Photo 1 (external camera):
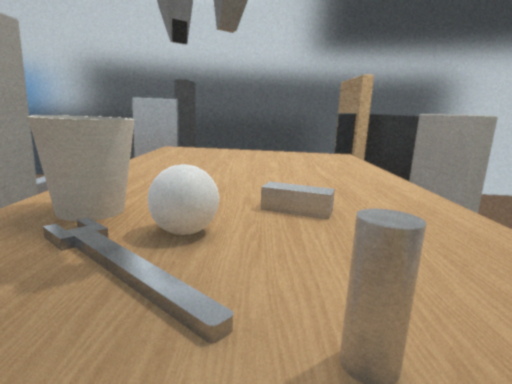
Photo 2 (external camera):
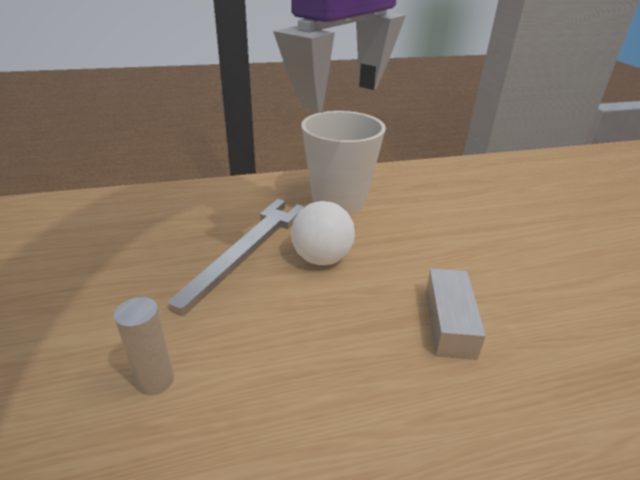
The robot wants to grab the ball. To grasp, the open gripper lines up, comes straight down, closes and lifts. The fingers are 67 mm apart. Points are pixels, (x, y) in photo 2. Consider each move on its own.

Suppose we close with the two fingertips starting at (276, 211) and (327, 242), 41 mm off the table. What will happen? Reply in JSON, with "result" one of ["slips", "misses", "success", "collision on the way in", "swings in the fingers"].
{"result": "slips"}

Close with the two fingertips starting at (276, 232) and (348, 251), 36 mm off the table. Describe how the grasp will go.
It slips out as the fingers close.

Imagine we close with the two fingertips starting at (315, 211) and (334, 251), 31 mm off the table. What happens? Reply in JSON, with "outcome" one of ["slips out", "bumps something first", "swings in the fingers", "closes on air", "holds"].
{"outcome": "holds"}
